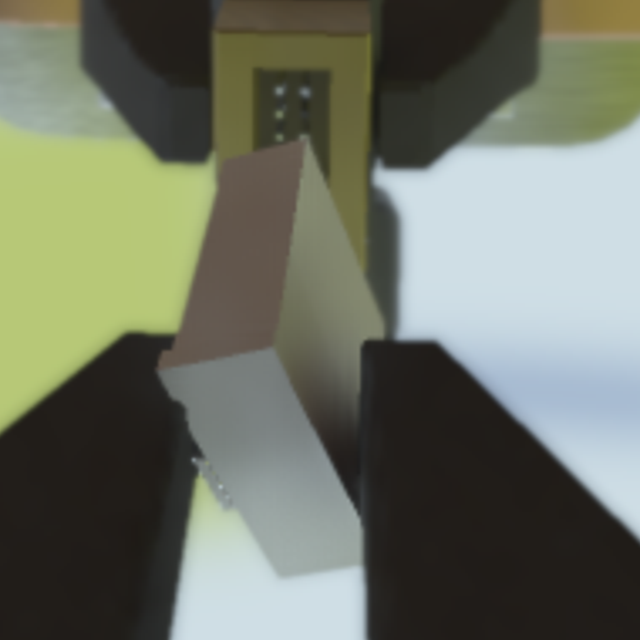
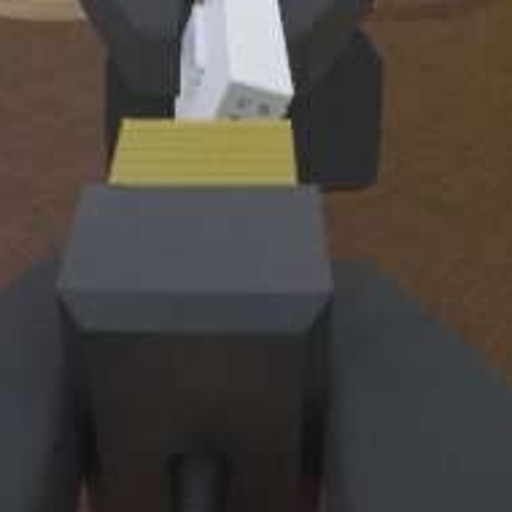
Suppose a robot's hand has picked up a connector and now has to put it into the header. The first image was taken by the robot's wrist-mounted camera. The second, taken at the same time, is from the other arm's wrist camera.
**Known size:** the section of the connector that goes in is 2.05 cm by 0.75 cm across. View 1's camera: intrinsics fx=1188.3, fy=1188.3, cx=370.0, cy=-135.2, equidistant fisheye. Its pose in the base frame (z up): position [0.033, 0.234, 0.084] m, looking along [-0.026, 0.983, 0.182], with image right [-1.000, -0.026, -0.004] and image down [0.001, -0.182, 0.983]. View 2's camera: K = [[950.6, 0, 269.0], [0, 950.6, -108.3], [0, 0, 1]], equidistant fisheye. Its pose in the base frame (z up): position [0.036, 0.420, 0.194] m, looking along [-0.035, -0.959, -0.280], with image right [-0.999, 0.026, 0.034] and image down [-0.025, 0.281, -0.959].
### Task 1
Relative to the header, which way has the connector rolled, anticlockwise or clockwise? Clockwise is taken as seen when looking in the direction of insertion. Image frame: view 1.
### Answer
Anticlockwise

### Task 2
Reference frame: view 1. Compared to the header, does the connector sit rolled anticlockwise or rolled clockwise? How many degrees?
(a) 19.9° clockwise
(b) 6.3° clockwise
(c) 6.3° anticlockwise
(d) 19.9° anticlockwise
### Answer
d

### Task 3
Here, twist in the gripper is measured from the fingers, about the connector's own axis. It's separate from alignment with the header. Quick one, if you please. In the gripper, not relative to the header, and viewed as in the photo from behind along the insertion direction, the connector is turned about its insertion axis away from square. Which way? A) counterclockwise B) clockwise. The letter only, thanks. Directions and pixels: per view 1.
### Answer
A

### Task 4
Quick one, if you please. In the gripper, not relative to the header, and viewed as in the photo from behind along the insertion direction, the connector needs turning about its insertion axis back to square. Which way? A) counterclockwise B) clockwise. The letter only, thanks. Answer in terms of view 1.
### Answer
B

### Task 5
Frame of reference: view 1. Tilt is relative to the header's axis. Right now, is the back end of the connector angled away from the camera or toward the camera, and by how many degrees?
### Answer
Away from the camera, 8.5 degrees

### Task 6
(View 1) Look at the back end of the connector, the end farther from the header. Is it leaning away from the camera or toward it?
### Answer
Away

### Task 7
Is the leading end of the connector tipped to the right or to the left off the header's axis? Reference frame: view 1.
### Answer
Right

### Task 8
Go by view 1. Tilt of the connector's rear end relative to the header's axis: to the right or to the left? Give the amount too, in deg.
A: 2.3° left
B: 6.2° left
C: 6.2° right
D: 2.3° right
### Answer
A
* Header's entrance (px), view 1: x=290, y=165
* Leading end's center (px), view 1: x=306, y=243
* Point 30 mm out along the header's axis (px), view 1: x=276, y=312
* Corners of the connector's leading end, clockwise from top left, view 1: x=223, y=157, x=307, y=136, x=383, y=320, x=305, y=338
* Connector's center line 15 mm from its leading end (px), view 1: x=292, y=351
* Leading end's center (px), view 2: x=231, y=156
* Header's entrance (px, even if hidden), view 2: x=209, y=242
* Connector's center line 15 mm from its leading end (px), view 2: x=226, y=84
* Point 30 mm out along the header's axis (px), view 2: x=216, y=107
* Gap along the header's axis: 17.5 mm
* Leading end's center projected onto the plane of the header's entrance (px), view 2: x=229, y=242
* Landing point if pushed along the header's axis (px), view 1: x=310, y=166

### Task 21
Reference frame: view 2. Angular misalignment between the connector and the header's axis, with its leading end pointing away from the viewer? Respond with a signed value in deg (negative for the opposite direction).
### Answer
8.2

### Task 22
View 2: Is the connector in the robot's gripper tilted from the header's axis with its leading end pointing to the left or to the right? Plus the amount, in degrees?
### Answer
3.2° right

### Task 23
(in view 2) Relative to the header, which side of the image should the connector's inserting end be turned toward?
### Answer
Left
